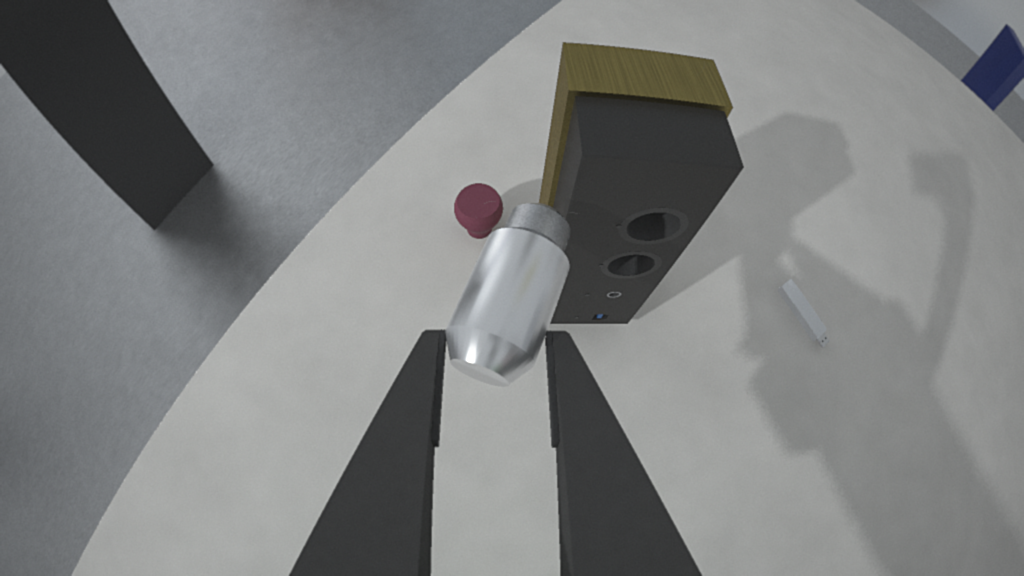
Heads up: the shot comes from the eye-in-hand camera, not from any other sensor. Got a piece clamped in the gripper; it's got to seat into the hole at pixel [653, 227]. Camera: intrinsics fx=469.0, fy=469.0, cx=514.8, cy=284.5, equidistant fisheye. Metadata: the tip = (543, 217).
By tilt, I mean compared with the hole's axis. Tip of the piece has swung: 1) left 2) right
2
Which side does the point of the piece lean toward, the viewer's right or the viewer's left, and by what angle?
The viewer's right, 19°
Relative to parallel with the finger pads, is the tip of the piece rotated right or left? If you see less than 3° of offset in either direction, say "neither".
right
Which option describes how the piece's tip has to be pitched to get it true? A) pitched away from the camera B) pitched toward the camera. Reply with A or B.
B
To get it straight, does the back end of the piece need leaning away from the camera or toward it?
Away from the camera
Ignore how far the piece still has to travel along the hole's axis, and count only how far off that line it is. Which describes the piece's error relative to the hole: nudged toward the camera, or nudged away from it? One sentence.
It's nudged toward the camera.
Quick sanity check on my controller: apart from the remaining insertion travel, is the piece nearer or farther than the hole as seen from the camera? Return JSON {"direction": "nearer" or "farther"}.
{"direction": "nearer"}
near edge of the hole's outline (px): (654, 212)
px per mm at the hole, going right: 2.9
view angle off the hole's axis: 61°
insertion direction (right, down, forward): [-0.01, -0.92, 0.40]
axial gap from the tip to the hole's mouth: 6 mm
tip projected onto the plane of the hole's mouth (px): (542, 201)
